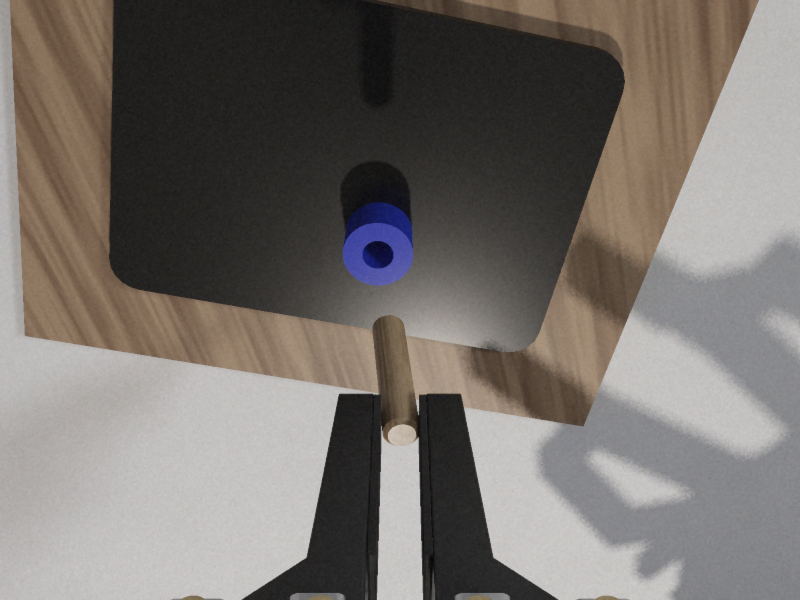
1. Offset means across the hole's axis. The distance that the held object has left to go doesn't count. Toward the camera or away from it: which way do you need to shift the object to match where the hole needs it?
Toward

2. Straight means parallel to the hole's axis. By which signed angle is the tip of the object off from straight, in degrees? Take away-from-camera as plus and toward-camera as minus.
-2°

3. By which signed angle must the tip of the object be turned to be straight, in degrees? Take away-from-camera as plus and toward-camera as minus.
+2°

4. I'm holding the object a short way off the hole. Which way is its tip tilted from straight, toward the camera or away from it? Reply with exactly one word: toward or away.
toward

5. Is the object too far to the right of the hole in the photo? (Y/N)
Y

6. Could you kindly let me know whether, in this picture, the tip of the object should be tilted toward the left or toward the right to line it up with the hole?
The tip should be tilted toward the right.
